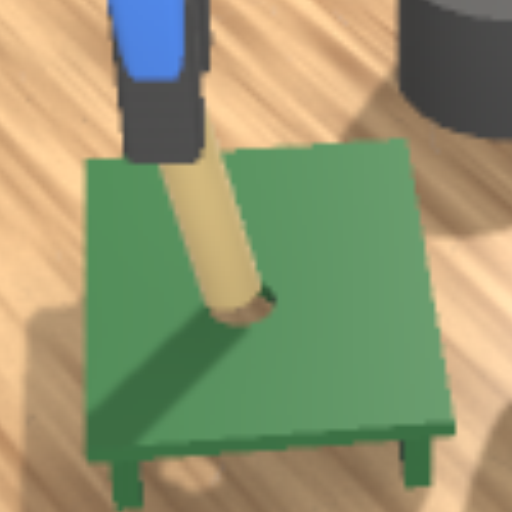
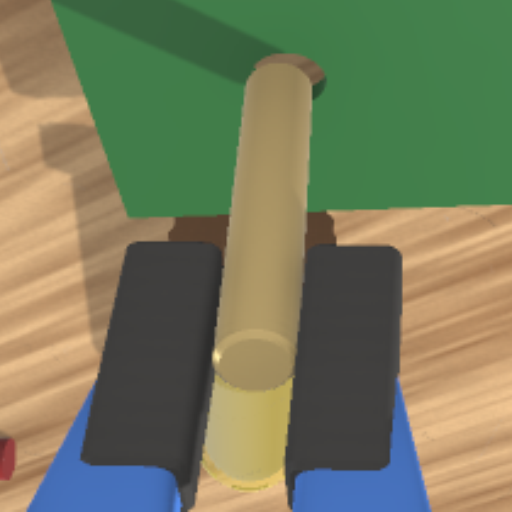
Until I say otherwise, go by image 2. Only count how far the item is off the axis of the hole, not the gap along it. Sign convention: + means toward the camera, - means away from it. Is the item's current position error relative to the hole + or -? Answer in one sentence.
The error is +.
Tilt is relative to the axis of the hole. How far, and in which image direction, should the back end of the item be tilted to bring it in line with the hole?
2° to the left
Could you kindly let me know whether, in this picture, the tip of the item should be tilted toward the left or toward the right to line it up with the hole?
The tip should be tilted toward the right.
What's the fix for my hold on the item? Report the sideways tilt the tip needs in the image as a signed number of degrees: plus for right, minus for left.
2°
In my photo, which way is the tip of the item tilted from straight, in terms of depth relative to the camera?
Away from the camera
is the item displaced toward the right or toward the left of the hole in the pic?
toward the left
